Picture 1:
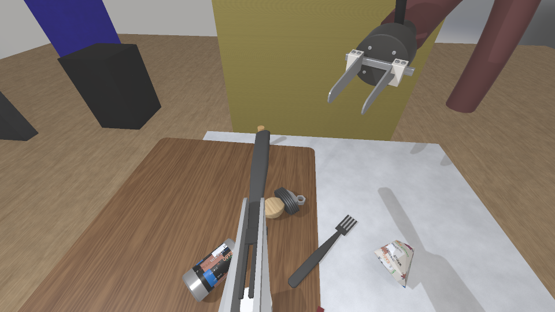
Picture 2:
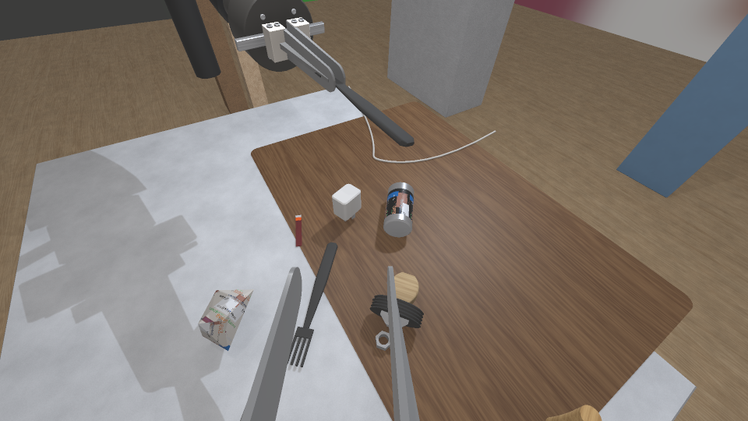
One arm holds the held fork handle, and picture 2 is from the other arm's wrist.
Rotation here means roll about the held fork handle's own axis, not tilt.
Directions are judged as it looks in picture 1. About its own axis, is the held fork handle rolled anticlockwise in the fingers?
yes
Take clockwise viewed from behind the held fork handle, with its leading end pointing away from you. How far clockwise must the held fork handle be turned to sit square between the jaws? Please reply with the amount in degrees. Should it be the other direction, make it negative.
12
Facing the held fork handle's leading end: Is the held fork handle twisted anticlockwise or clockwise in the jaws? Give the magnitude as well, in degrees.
clockwise, 12°
